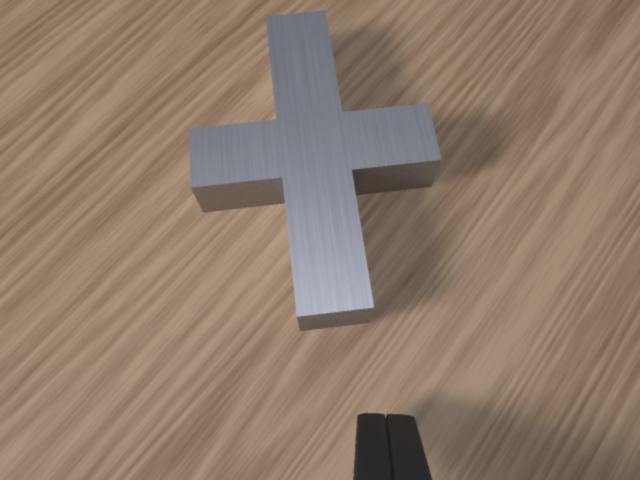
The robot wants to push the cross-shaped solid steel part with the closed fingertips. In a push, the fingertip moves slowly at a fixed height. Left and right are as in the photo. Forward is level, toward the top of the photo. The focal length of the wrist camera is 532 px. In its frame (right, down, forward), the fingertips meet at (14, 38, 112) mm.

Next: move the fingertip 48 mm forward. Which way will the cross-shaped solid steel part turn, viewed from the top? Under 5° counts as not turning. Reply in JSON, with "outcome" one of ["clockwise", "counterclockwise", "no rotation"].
{"outcome": "counterclockwise"}
